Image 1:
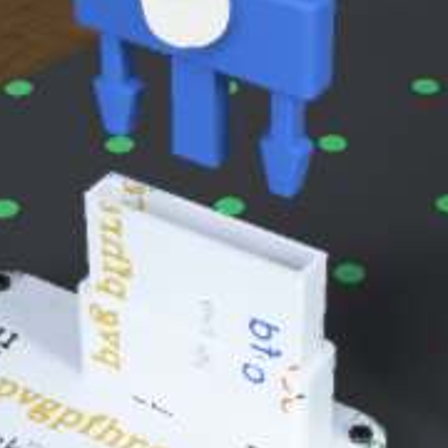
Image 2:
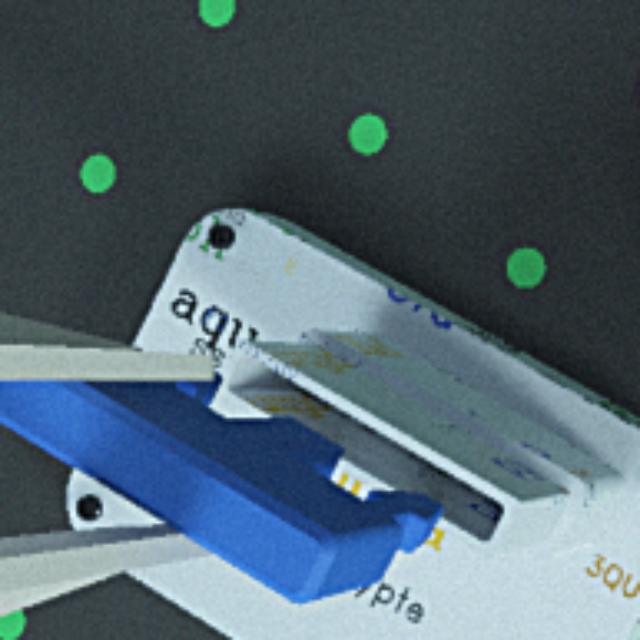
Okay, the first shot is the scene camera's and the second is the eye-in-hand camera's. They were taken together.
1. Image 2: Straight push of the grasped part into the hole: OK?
Yes. It's lined up and straight, so slide it straight in.
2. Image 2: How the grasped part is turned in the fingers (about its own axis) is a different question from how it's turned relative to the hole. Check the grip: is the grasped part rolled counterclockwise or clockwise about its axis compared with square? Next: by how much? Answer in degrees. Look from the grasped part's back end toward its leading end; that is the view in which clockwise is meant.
Clockwise, 28.3°
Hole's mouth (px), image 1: (203, 223)
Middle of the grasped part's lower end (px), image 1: (201, 156)
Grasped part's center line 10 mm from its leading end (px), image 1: (201, 100)
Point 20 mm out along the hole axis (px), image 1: (202, 115)
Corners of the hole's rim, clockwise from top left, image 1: (94, 193), (113, 177), (317, 255), (300, 272)
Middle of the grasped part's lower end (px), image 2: (311, 449)
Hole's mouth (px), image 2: (363, 446)
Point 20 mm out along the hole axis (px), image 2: (280, 452)
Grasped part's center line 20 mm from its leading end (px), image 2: (215, 456)
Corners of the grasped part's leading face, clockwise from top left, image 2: (198, 360), (445, 506), (428, 541), (182, 394)
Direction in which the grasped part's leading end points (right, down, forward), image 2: [0.22, 0.00, 0.98]
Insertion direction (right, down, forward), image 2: [0.22, 0.00, 0.98]
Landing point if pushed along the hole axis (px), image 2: (361, 445)
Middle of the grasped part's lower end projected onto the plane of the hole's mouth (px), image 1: (202, 223)
